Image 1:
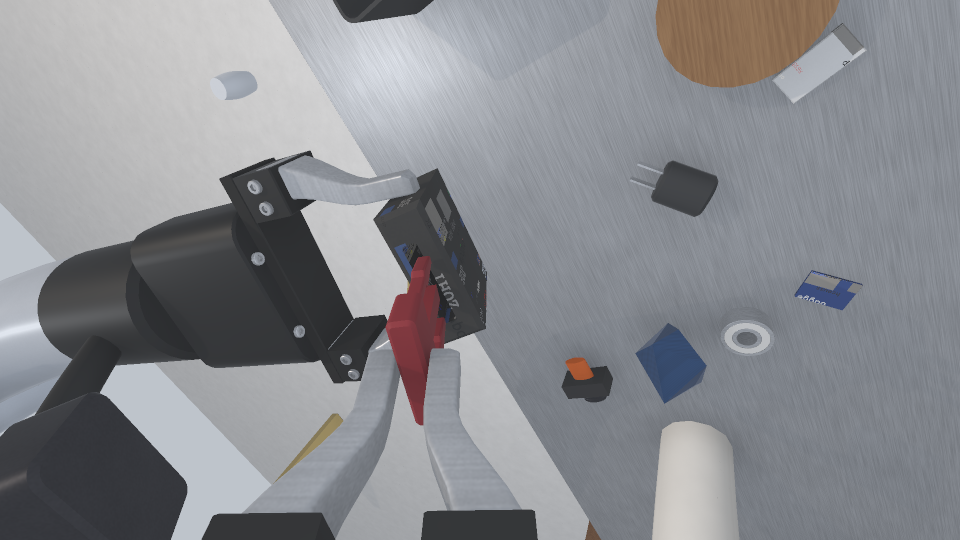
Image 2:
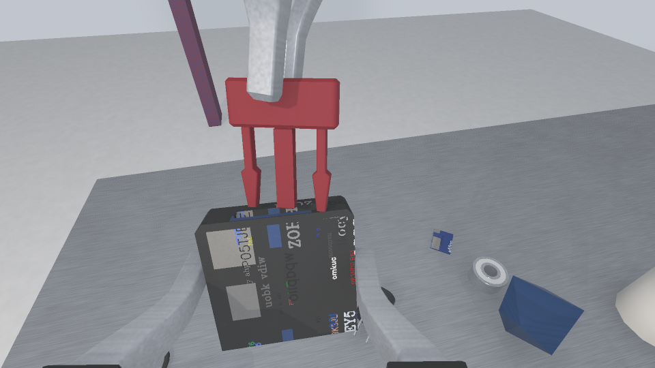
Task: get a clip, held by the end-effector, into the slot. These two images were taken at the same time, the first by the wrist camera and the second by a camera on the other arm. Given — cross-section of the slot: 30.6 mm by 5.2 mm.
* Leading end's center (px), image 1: (432, 292)
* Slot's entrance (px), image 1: (430, 284)
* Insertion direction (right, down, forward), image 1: [0.02, -0.41, 0.91]
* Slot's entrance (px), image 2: (280, 210)
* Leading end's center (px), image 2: (287, 206)
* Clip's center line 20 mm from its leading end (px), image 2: (285, 148)
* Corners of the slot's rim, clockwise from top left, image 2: (235, 211), (324, 202), (326, 208), (233, 218)
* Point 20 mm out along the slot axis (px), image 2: (273, 152)
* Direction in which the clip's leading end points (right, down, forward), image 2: [-0.01, 0.94, 0.33]
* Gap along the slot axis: 1.1 mm
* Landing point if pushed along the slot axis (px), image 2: (287, 209)
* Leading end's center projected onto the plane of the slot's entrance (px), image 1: (432, 290)
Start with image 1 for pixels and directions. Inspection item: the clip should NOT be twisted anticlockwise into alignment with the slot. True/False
False
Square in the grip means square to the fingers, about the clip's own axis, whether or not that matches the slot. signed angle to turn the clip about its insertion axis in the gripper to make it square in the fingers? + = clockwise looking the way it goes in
+7.5°
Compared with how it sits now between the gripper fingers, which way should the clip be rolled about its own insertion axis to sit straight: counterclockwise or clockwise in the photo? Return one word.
clockwise
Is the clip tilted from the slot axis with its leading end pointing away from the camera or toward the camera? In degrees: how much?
3.3° toward
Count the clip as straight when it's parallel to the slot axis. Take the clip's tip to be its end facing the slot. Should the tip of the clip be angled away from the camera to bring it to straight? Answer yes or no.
yes
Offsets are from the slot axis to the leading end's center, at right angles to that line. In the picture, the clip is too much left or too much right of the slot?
Too much right
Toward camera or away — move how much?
1.9 mm toward the camera.
